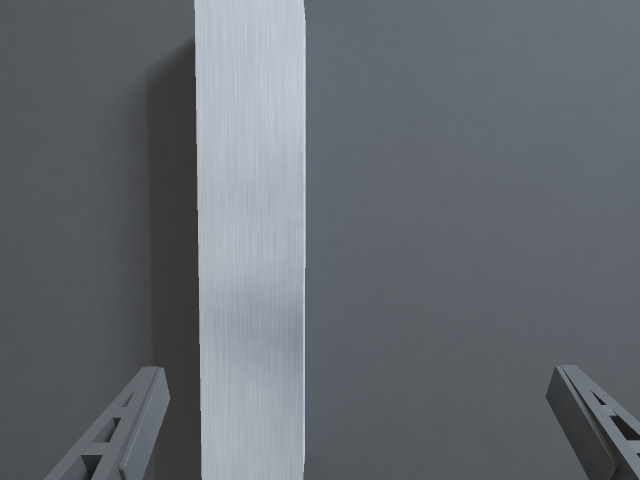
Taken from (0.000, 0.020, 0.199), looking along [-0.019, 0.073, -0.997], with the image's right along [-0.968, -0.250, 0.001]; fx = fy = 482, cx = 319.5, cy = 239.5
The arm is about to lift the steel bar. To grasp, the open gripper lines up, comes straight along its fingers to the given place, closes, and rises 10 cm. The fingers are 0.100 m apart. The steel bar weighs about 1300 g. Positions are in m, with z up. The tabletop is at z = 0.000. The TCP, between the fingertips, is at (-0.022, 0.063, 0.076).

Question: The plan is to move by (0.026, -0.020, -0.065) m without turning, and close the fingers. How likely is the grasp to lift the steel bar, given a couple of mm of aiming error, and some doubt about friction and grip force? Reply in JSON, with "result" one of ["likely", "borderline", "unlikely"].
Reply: {"result": "likely"}

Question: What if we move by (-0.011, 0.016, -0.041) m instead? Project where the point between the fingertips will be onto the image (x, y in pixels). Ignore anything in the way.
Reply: (369, 389)

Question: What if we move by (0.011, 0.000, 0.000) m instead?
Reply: (318, 371)

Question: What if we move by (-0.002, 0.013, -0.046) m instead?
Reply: (343, 371)

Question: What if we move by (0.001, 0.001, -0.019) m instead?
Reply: (348, 359)

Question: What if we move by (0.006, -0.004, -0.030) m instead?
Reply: (337, 332)

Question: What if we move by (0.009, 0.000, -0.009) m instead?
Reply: (323, 361)

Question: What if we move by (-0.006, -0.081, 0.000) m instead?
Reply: (465, 82)
